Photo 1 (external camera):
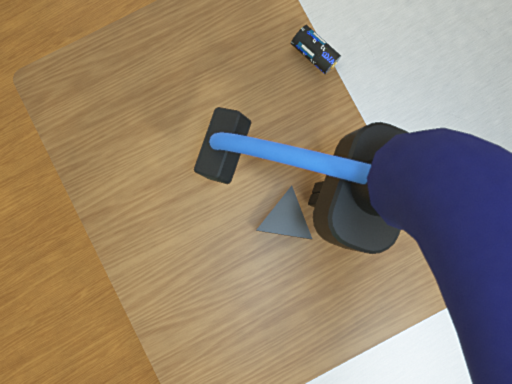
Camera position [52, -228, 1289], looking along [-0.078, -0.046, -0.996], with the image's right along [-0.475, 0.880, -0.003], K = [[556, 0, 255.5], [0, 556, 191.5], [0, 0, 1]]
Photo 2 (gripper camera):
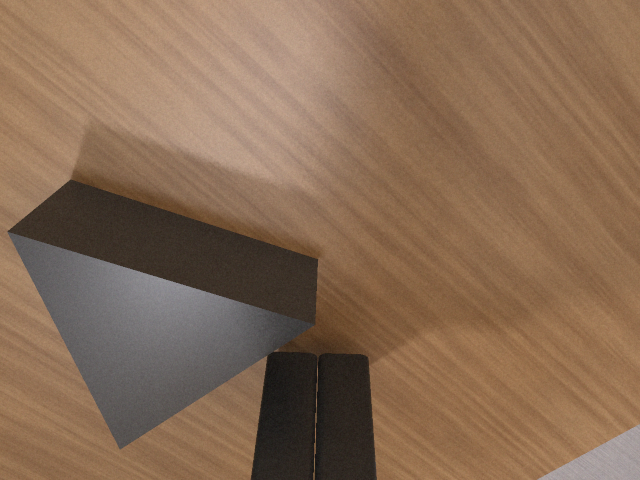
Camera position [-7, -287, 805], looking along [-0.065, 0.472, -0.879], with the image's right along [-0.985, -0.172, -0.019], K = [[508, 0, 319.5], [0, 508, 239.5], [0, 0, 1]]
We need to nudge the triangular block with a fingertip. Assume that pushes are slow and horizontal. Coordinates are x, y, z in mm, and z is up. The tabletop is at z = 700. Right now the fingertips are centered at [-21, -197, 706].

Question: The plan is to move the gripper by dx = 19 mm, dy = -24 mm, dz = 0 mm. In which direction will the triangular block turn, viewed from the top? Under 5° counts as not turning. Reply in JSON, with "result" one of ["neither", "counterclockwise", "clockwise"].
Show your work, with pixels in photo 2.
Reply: The push goes from [317, 367] to [256, 278].
In photo 2, it goes mostly up.
The center of mass is at [167, 308]. Projected to the push's height, it's at [175, 290].
The push's line passes right of the center of mass.
Pushing up, right of the center of mass, turns it counterclockwise.
Answer: {"result": "counterclockwise"}
